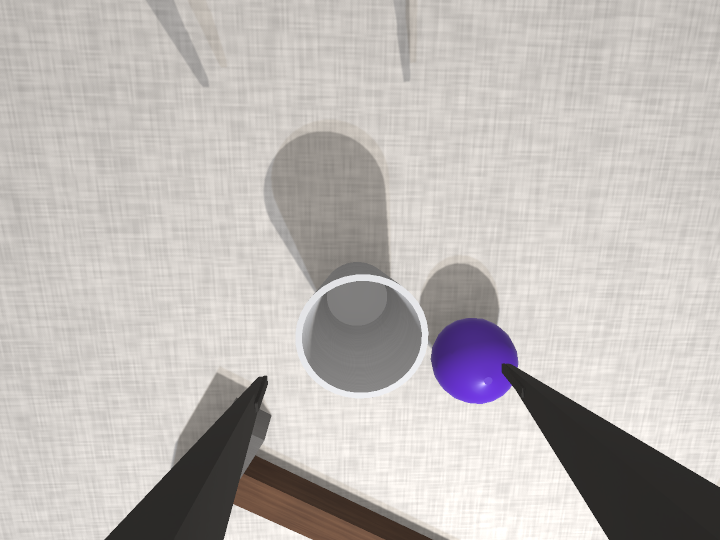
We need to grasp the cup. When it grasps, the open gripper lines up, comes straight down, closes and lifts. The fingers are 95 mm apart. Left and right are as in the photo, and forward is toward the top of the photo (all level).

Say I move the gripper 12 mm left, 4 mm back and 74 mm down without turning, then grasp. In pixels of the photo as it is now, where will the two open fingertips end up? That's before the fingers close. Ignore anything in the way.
(269, 321) and (432, 314)

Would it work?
Yes.
